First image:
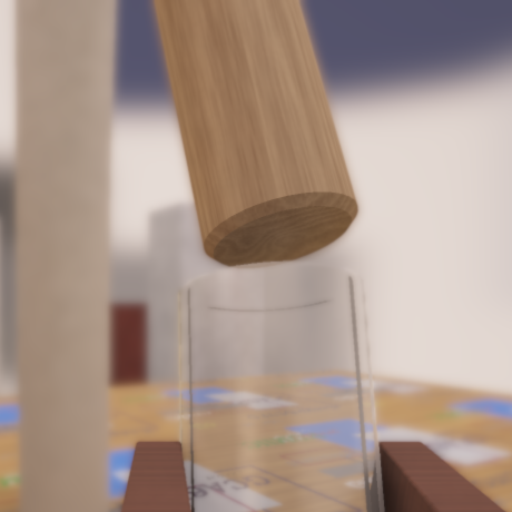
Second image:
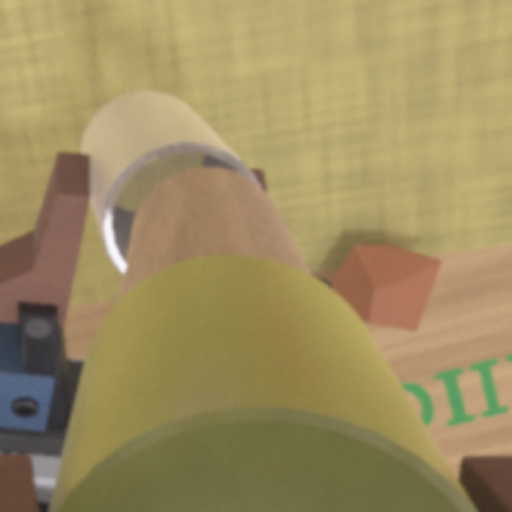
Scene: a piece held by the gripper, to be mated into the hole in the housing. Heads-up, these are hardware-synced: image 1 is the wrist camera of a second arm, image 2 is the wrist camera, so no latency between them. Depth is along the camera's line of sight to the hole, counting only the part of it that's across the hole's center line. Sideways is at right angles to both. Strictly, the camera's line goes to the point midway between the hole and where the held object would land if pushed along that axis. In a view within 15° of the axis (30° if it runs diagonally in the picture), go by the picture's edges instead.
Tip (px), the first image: (280, 240)
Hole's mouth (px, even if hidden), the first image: (267, 290)
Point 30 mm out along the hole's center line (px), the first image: (257, 78)
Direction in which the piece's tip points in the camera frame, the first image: [0.15, 0.95, -0.26]
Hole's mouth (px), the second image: (184, 222)
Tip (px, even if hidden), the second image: (206, 238)
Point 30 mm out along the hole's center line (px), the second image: (225, 292)
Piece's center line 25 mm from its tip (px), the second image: (212, 282)
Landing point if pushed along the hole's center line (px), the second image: (197, 225)
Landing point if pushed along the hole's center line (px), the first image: (283, 289)
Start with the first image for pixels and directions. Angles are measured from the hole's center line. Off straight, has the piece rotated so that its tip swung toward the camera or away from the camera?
Toward the camera
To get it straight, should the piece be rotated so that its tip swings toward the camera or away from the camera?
Away from the camera
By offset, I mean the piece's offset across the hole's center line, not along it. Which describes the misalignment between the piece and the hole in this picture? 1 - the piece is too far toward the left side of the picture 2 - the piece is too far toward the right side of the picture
2
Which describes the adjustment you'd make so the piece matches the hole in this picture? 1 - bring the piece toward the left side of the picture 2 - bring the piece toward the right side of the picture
1
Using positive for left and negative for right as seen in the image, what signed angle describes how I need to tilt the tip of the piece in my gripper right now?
10°
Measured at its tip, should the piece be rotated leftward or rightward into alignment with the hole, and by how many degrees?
Leftward, 10°
